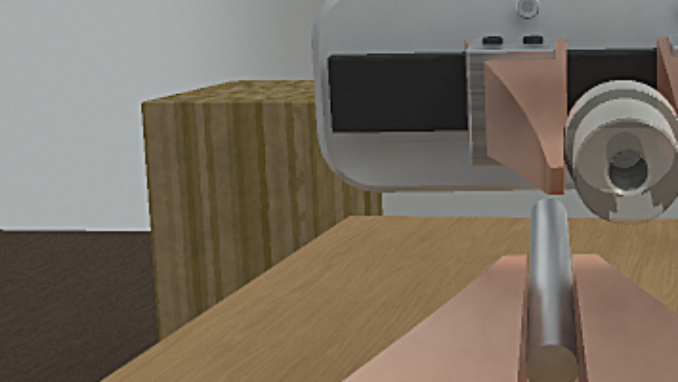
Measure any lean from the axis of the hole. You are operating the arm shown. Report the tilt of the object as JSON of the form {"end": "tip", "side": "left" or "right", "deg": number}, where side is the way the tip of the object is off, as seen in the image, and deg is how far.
{"end": "tip", "side": "left", "deg": 2}

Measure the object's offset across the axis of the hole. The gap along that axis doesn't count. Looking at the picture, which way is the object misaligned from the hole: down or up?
Down

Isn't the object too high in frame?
No

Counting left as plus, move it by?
-11 mm

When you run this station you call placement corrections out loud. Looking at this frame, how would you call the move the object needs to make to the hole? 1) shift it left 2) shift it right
2

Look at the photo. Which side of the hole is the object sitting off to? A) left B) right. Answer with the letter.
A
